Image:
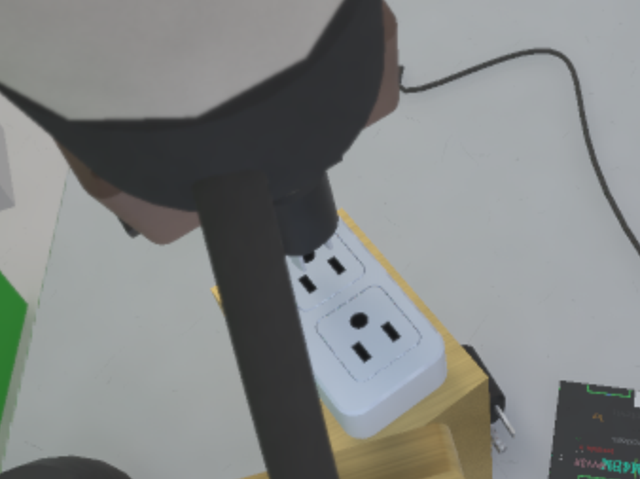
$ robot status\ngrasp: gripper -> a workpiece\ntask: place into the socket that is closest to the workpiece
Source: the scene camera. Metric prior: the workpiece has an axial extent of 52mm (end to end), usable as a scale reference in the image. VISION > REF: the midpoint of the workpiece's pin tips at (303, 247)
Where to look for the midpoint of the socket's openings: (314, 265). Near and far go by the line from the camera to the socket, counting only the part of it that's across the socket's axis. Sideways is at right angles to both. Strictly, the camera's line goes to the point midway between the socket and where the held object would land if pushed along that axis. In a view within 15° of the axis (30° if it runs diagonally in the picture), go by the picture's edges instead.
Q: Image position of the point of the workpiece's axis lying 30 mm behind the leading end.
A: (288, 201)
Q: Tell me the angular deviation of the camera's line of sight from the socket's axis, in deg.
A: 33 degrees
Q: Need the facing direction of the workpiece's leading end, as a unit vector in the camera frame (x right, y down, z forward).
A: [-0.03, 0.60, 0.80]
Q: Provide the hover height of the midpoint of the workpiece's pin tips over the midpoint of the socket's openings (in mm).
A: 13.6 mm
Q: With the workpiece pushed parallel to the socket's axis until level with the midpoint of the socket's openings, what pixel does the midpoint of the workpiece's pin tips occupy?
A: (310, 266)
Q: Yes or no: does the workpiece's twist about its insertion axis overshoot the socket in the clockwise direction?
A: No
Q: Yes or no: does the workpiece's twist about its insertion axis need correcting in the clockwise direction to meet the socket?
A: Yes
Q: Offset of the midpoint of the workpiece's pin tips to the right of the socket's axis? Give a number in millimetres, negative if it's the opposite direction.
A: -1.8
